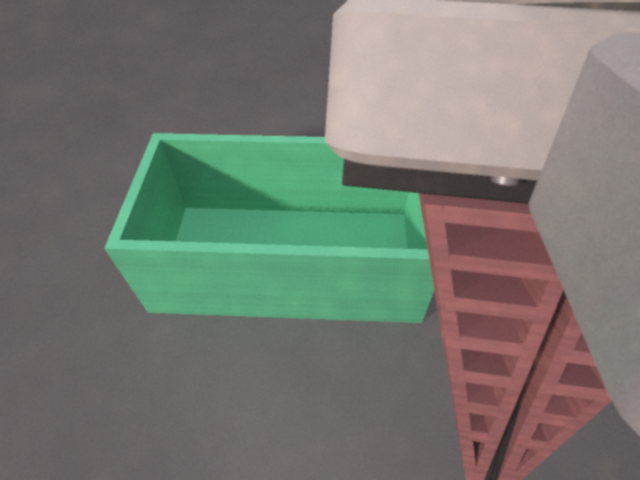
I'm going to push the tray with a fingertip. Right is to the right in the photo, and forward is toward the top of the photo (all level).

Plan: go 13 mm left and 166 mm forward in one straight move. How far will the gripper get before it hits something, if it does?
About 42 mm
